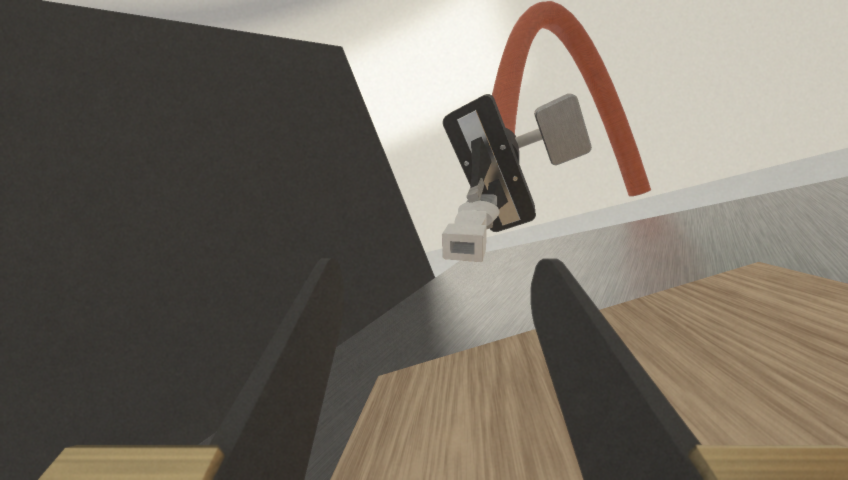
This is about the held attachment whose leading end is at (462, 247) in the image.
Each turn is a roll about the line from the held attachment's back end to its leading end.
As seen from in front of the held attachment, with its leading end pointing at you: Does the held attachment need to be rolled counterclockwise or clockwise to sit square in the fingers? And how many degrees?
23° counterclockwise
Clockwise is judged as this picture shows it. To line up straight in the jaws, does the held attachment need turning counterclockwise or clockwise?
counterclockwise
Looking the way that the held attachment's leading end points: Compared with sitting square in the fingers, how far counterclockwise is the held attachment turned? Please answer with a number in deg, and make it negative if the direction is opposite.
23
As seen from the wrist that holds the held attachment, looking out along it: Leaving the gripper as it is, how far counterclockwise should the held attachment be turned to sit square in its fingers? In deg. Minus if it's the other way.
-23
